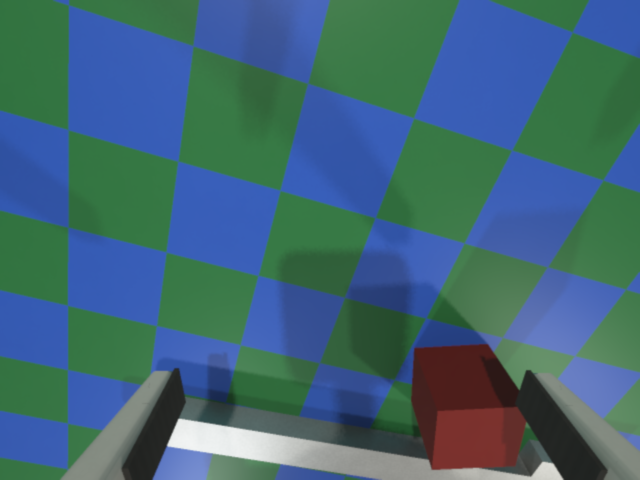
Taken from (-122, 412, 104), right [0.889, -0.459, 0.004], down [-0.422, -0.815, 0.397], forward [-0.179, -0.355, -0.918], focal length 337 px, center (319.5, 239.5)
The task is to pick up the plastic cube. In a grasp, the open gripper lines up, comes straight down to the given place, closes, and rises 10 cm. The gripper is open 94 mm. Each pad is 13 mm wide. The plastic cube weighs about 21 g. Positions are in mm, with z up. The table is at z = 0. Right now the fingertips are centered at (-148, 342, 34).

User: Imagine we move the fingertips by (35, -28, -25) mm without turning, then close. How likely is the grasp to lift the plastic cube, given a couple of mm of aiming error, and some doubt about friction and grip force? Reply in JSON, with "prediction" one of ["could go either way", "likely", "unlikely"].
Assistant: {"prediction": "could go either way"}
